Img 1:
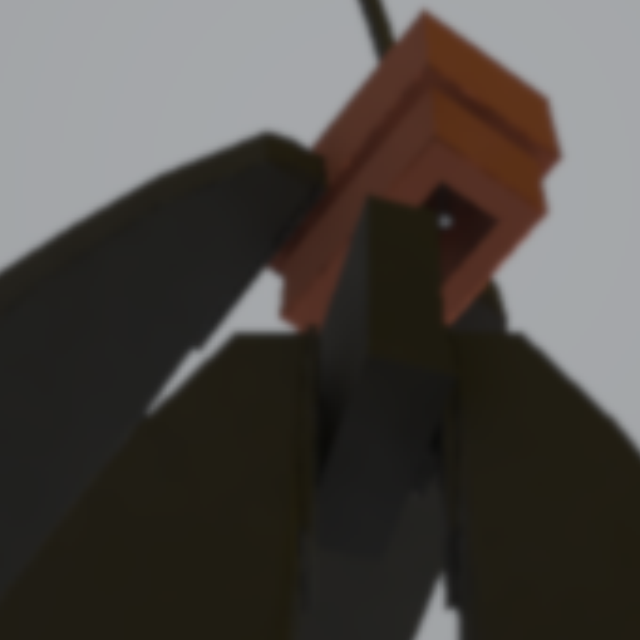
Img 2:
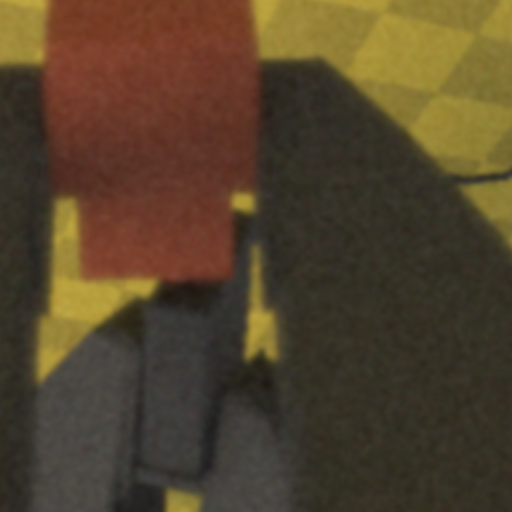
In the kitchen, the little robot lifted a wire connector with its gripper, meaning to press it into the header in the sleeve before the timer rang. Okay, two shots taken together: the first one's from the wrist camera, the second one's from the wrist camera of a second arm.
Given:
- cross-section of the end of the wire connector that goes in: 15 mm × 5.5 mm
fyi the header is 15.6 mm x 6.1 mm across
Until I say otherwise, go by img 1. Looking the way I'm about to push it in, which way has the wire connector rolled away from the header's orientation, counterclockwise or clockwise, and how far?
Counterclockwise, 20°.
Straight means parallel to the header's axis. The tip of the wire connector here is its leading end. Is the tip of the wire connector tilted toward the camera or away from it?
toward
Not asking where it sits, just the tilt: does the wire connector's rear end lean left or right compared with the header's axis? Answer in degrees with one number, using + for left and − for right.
0
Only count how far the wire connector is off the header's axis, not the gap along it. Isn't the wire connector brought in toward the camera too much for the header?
Yes
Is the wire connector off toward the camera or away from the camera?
toward the camera
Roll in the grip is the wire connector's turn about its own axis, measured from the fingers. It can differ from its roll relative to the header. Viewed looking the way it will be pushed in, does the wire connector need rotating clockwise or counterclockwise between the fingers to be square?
counterclockwise
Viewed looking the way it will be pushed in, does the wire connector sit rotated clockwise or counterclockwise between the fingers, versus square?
clockwise
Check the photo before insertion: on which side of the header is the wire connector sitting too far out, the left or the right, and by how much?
The left, 3.1 mm
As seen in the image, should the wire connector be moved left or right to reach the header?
Right
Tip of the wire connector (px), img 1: (373, 281)
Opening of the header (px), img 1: (411, 268)
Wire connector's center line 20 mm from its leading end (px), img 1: (374, 439)
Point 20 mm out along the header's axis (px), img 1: (416, 403)
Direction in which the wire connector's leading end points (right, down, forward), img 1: [-0.01, -0.48, 0.88]
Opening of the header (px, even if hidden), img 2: (154, 195)
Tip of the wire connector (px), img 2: (203, 254)
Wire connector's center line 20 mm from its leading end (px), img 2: (195, 410)
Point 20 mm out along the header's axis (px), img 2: (157, 358)
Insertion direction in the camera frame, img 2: [-0.02, -0.86, -0.51]
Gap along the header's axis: 7.2 mm
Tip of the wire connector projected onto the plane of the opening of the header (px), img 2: (204, 191)
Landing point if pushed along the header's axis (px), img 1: (373, 238)
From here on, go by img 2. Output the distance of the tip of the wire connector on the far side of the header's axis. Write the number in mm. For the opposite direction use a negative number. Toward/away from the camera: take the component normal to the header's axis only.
0.4
